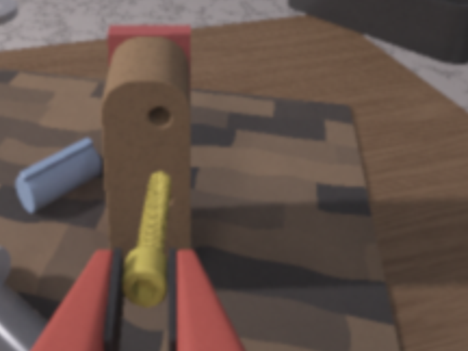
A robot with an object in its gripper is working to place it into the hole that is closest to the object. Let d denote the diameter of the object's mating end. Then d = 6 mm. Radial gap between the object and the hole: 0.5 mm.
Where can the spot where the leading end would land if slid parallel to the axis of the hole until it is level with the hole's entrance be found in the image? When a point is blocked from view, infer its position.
(163, 114)

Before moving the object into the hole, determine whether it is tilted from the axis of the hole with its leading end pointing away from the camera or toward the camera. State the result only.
away

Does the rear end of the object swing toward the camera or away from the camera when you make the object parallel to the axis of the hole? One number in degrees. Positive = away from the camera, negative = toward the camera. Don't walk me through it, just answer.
+8

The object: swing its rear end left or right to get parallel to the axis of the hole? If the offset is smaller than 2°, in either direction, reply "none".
right

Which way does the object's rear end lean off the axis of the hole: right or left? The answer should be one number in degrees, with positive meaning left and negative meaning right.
+4

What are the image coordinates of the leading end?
(160, 181)

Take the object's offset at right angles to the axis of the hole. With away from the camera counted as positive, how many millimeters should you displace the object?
1.2 mm

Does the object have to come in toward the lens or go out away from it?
out

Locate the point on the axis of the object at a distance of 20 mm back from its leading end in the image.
(152, 234)

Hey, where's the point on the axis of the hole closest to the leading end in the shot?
(156, 185)

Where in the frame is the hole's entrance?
(159, 117)

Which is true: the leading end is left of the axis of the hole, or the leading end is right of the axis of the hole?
right

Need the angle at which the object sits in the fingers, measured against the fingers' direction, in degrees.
9
